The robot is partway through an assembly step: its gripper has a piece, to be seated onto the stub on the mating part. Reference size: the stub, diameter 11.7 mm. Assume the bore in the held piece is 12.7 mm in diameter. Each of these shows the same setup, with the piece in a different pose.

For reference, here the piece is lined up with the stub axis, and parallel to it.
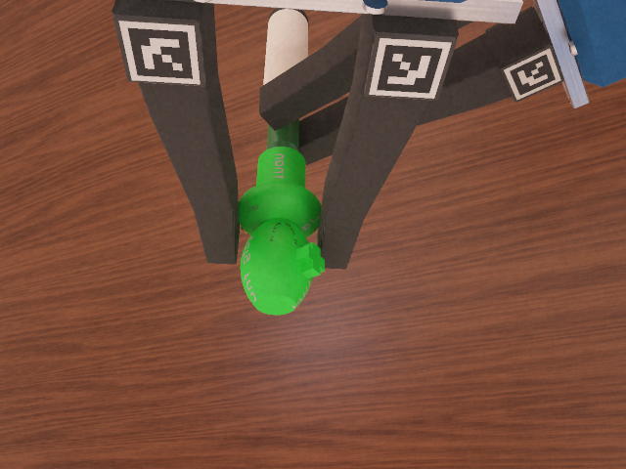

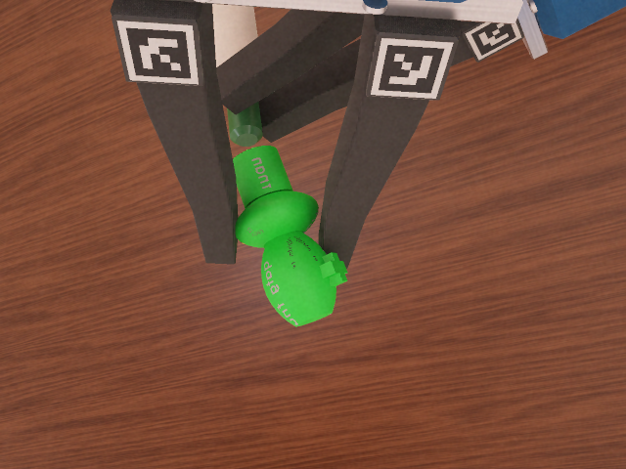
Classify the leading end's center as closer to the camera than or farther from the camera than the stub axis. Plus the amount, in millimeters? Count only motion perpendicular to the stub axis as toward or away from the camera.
4 mm closer

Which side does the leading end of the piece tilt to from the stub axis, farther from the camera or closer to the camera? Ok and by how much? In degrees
13° closer

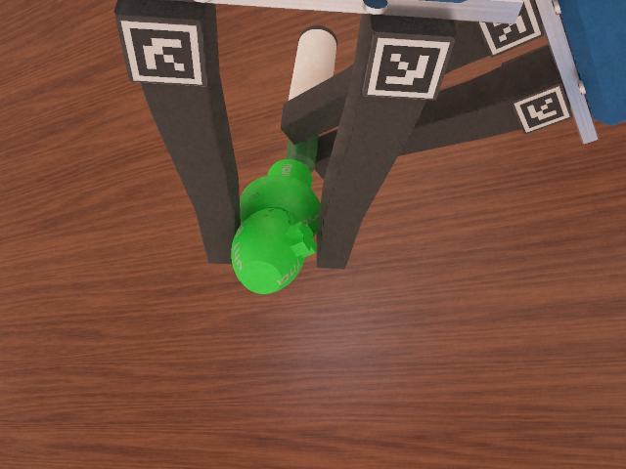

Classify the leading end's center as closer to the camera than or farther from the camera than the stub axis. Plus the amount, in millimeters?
2 mm closer

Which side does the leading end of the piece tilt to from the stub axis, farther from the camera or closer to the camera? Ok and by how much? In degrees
17° farther

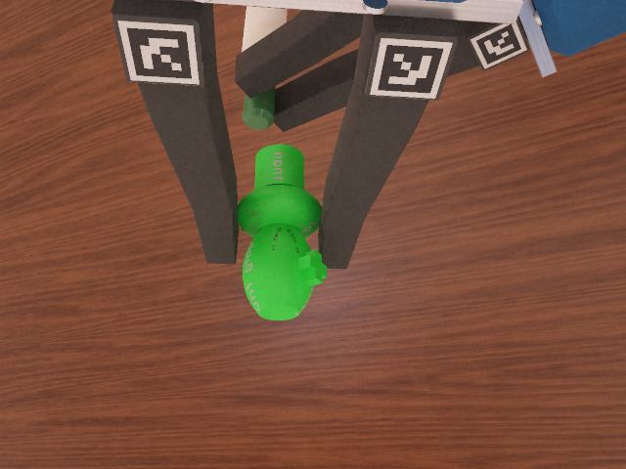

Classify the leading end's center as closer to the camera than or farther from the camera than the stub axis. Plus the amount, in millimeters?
3 mm closer

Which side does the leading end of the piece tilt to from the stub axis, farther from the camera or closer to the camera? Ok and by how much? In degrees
3° closer

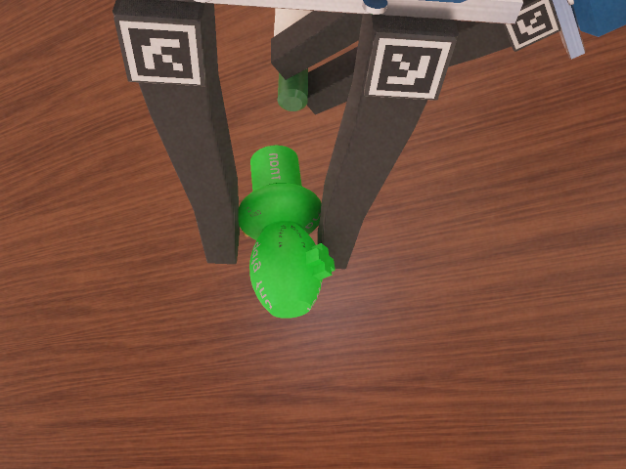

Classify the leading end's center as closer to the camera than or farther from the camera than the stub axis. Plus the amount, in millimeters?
1 mm farther

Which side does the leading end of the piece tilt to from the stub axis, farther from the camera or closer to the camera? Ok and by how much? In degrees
2° closer

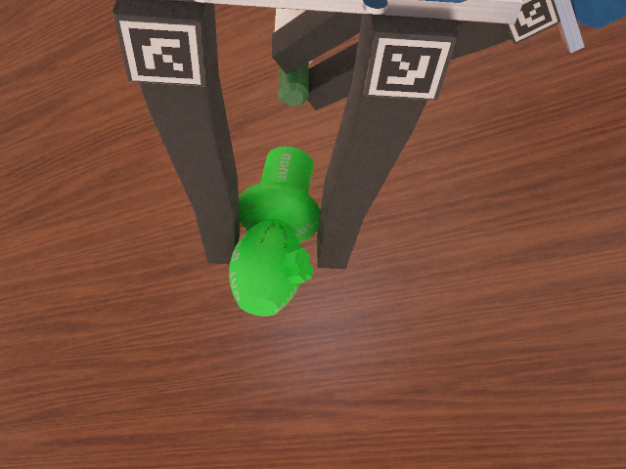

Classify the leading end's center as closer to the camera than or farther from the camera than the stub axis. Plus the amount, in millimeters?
4 mm farther

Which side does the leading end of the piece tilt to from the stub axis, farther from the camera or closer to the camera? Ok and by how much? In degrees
2° closer

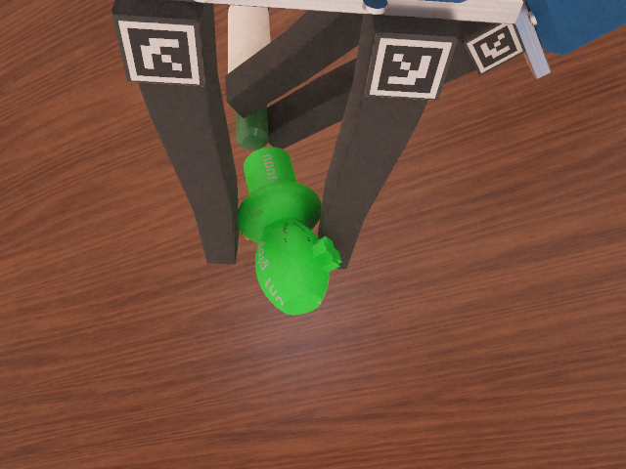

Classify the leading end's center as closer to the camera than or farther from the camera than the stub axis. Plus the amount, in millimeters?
3 mm farther

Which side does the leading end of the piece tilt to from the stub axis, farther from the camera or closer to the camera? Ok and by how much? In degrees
1° closer

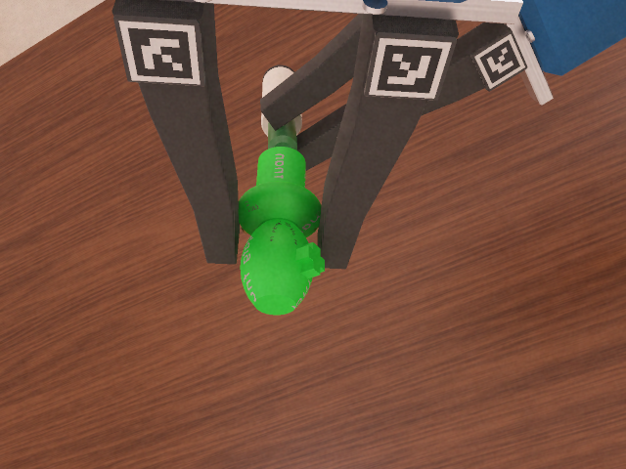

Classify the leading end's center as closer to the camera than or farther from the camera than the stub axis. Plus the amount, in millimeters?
4 mm closer

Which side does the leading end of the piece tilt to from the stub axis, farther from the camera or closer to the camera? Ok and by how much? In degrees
21° closer
